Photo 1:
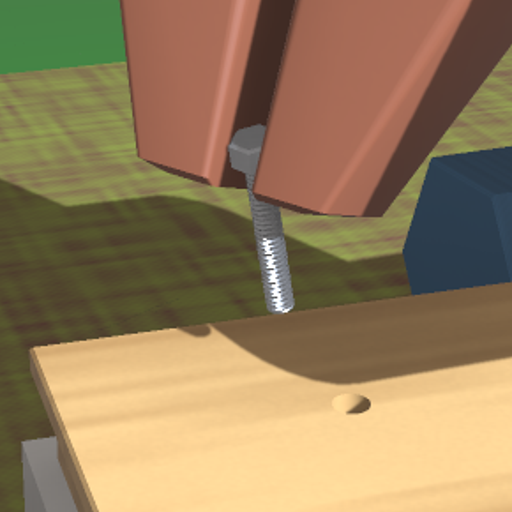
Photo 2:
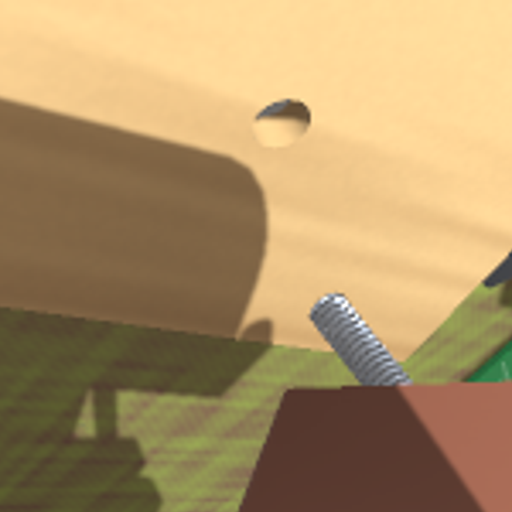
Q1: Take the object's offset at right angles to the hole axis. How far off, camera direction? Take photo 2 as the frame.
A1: 9 mm too far from the camera.

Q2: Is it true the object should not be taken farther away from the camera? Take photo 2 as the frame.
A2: Yes

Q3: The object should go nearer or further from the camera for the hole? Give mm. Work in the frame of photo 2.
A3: Nearer, 9 mm.

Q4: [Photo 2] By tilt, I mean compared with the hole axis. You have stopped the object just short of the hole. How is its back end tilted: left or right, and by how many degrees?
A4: Right, 11°

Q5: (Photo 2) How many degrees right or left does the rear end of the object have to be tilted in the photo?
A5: 11° left.

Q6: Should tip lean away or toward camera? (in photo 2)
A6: away

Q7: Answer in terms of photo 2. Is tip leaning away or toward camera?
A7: toward
